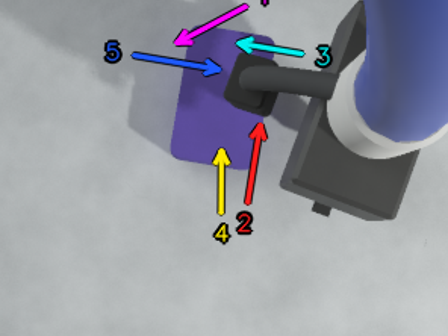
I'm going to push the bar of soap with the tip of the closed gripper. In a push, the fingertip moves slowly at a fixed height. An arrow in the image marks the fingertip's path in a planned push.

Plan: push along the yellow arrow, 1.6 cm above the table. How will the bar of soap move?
It slides along with almost no turn.
